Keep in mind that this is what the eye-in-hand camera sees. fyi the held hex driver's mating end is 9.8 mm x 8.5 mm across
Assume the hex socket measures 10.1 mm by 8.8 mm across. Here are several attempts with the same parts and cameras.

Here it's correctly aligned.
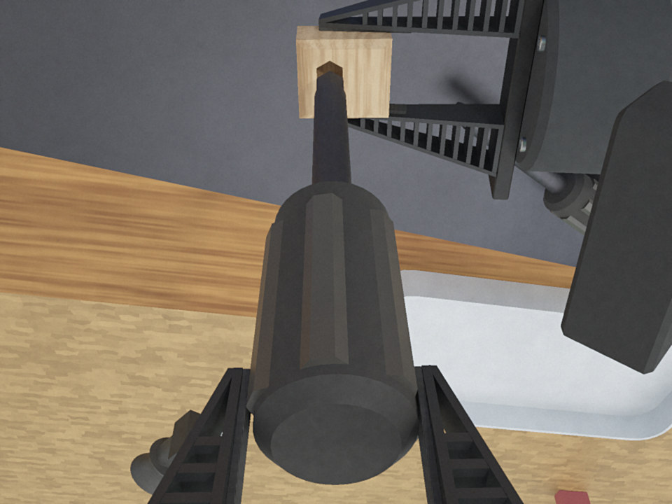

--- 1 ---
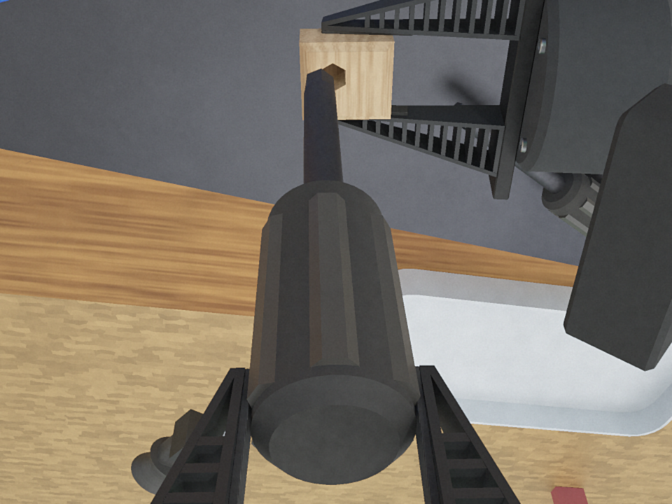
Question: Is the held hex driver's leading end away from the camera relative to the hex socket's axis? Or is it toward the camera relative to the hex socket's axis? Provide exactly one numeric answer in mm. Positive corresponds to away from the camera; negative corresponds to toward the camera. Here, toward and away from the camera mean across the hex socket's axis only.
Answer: -2.5
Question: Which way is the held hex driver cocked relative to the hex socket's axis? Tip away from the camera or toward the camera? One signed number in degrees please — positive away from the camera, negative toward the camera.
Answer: 0
